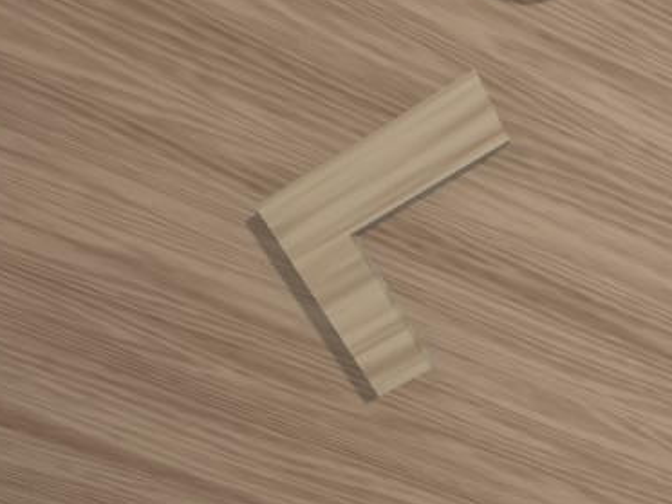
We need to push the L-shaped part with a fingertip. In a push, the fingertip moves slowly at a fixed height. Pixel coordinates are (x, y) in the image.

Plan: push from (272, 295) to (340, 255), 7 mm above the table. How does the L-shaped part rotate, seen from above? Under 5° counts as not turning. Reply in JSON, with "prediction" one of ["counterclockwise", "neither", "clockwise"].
{"prediction": "neither"}
